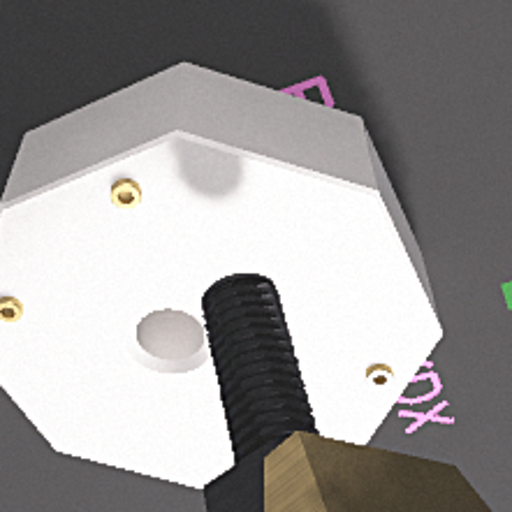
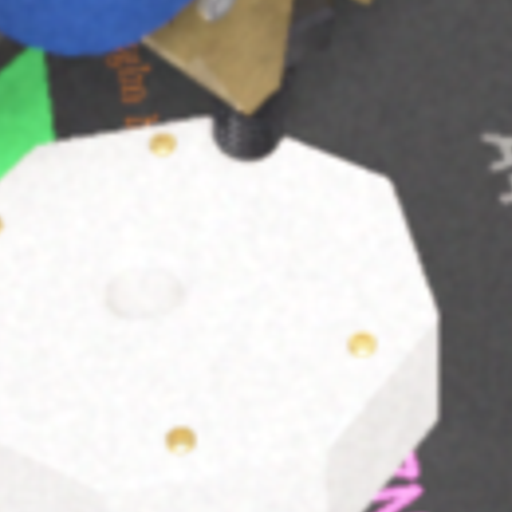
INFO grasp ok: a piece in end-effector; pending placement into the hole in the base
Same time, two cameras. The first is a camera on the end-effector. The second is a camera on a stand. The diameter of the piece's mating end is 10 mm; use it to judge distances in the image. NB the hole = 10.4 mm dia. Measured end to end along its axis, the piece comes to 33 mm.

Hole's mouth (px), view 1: [169, 341]
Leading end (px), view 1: [238, 296]
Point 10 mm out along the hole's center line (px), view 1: [165, 391]
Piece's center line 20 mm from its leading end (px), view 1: [274, 438]
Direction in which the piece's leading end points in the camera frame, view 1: [-0.12, -0.73, 0.68]
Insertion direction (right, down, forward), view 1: [0.09, -0.59, 0.80]
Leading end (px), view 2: [246, 134]
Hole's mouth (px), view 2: [142, 284]
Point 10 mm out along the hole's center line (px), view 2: [136, 228]
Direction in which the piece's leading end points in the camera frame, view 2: [-0.15, 0.60, 0.78]
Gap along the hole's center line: 11.5 mm
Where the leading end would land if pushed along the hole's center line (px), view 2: [251, 198]
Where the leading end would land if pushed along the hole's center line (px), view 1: [238, 240]
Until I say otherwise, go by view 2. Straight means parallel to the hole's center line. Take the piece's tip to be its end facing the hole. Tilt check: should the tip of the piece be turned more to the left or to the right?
right
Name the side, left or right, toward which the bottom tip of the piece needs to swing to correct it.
right
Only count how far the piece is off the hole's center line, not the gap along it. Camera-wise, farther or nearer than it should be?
Farther
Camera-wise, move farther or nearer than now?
Nearer
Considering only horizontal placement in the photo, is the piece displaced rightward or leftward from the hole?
It's displaced rightward.
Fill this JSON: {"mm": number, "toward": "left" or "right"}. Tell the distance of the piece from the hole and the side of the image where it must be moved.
{"mm": 15.3, "toward": "left"}
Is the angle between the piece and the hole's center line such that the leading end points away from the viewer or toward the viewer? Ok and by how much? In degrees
Away, 14.1 degrees
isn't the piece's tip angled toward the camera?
no
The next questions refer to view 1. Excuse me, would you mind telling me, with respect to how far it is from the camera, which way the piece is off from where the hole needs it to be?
Too near the camera
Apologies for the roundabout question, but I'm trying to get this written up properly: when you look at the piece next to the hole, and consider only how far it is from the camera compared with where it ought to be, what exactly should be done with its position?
Move it farther from the camera
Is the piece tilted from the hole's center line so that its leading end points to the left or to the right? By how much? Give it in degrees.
Left, 11.4 degrees
